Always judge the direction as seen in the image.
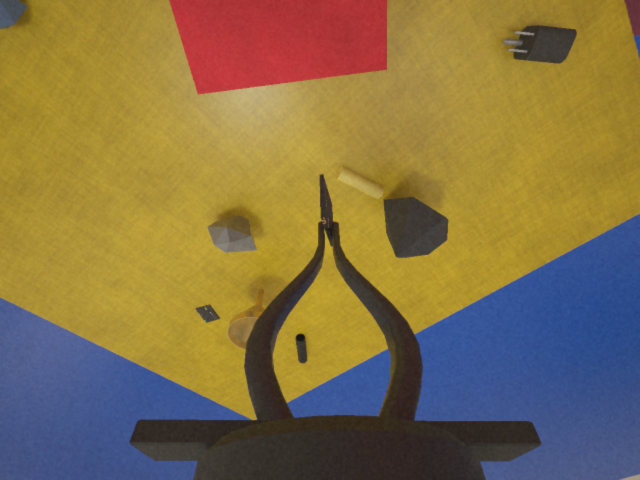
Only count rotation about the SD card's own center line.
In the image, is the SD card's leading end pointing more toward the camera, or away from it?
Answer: away
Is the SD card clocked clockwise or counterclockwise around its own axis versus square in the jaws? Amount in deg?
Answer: counterclockwise, 15°
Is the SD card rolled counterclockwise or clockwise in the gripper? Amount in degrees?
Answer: counterclockwise, 15°
